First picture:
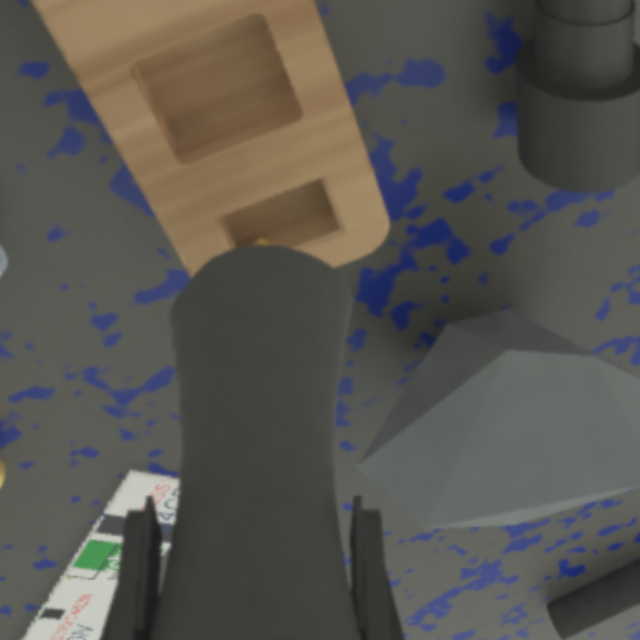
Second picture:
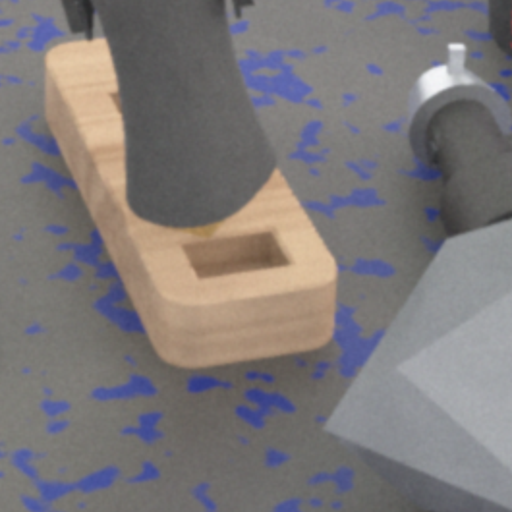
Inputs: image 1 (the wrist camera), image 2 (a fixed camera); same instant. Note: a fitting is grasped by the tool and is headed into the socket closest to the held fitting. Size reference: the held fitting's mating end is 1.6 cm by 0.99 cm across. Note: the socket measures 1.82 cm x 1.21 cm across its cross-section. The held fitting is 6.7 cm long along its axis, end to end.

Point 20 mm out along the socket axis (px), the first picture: [306, 309]
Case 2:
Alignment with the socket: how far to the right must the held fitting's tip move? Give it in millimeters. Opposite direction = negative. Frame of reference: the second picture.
5.3
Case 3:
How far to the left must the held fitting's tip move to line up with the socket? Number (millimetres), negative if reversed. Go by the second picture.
-5.3
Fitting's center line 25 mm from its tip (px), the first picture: [257, 404]
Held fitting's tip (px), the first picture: [260, 277]
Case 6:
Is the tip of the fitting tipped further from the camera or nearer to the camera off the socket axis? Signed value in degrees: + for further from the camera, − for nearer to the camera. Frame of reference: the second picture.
4
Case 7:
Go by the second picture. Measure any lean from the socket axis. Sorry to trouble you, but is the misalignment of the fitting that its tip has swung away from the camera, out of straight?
Yes
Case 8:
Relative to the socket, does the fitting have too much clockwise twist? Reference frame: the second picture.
No.
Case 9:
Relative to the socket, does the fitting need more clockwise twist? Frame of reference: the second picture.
Yes.
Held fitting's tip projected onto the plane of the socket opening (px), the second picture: [207, 254]
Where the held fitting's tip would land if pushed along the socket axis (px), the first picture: [249, 236]
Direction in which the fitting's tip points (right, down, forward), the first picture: [0.00, -0.86, 0.51]
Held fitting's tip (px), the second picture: [208, 209]
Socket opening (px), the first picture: [280, 226]
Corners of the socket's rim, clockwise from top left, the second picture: [180, 241], [271, 227], [291, 262], [198, 276]
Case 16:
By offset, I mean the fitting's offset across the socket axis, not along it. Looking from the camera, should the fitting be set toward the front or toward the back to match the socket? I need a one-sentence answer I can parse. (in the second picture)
It should be set toward the back.
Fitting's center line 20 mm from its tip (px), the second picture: [189, 123]
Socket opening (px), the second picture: [235, 251]
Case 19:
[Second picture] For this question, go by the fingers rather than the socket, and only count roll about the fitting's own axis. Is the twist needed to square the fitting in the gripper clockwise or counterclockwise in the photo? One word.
counterclockwise
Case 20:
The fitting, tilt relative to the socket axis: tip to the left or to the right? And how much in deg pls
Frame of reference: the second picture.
12° right
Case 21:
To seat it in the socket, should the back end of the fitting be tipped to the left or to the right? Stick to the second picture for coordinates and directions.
right
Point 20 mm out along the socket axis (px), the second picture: [239, 162]
